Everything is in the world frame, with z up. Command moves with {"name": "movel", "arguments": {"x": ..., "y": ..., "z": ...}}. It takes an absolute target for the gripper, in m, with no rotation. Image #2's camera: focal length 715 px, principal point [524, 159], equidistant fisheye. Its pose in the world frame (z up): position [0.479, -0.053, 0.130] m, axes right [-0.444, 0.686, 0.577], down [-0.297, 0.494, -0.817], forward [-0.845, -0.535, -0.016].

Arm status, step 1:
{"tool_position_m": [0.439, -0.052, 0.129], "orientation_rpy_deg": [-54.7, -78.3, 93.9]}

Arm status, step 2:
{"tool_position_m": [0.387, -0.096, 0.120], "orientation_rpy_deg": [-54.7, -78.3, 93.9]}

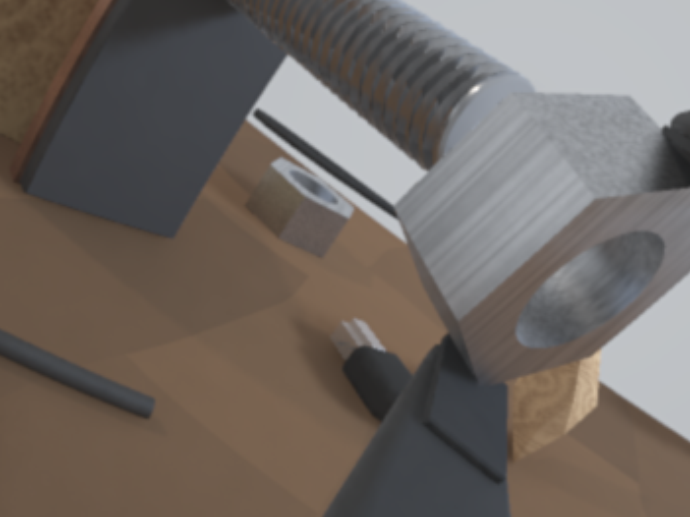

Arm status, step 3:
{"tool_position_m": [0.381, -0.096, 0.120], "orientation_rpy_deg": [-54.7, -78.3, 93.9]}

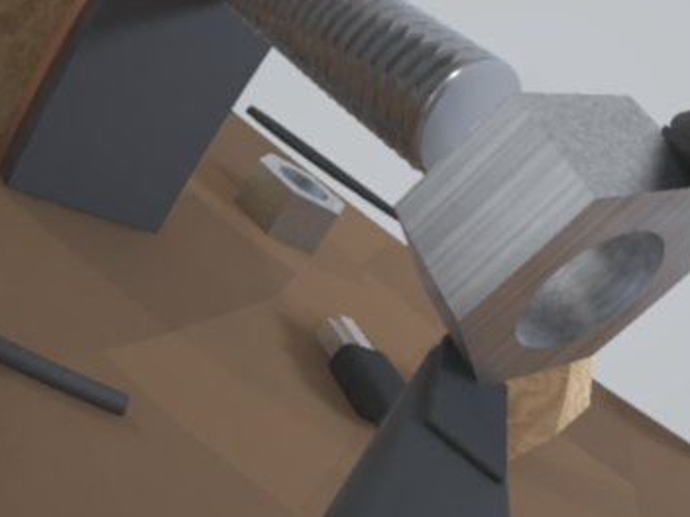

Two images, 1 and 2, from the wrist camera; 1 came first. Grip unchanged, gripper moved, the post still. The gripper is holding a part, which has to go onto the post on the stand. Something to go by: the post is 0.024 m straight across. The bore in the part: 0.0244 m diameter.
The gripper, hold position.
{"name": "movel", "arguments": {"x": 0.381, "y": -0.096, "z": 0.120}}
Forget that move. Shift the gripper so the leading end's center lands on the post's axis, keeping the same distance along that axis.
{"name": "movel", "arguments": {"x": 0.381, "y": -0.096, "z": 0.124}}
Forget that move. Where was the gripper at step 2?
[0.387, -0.096, 0.120]
